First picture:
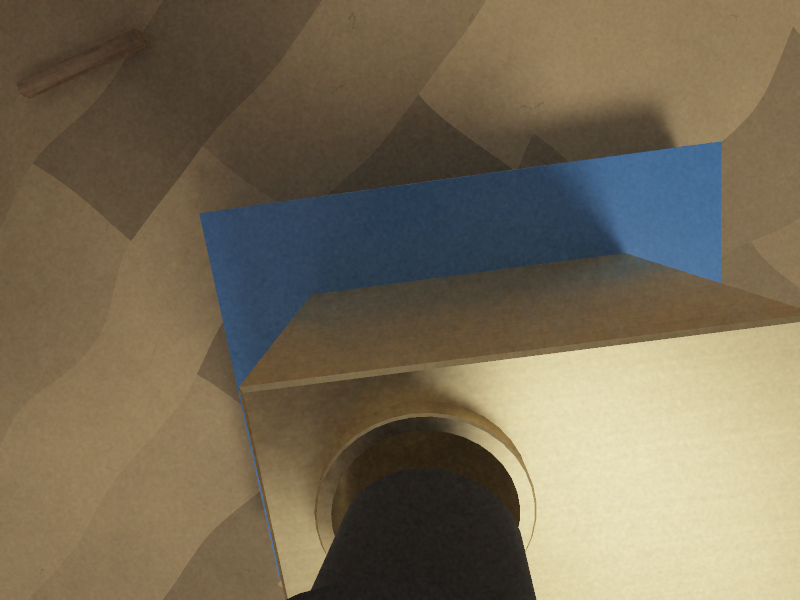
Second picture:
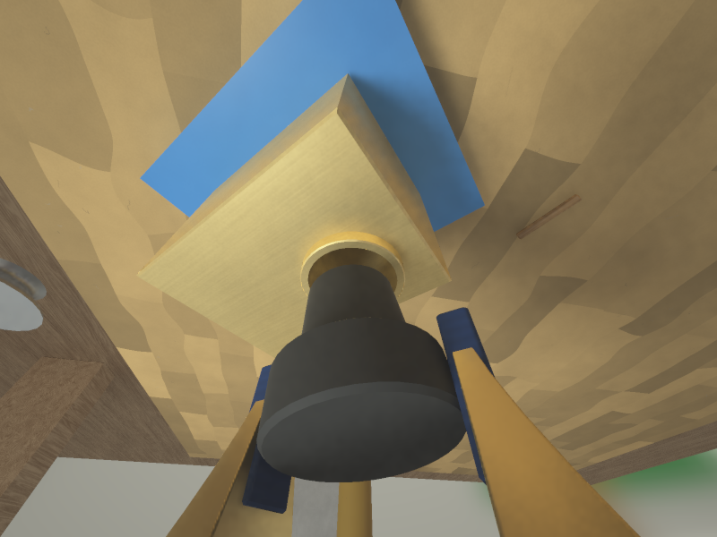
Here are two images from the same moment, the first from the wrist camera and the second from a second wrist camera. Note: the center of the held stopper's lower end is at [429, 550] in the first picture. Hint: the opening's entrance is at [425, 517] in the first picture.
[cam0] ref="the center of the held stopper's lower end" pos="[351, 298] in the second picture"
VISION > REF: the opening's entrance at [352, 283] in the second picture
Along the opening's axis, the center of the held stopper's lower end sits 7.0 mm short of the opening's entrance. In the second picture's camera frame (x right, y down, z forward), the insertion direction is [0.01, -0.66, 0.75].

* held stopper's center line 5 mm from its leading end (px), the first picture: [427, 576]
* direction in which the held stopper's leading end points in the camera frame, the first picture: [0.13, -0.25, 0.96]
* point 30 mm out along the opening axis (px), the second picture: [350, 367]
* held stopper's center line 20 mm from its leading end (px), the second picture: [356, 352]
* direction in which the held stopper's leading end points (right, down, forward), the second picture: [-0.09, -0.59, 0.80]
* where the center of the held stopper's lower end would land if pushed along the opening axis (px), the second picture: [351, 283]
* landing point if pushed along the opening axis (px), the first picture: [427, 518]

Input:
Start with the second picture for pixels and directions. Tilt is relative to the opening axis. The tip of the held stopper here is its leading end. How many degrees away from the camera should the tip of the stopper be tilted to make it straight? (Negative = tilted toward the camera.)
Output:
-5°

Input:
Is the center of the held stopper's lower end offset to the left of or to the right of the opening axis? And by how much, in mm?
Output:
left, 0.3 mm

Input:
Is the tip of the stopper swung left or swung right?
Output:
It's swung left.

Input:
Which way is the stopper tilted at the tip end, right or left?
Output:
Left
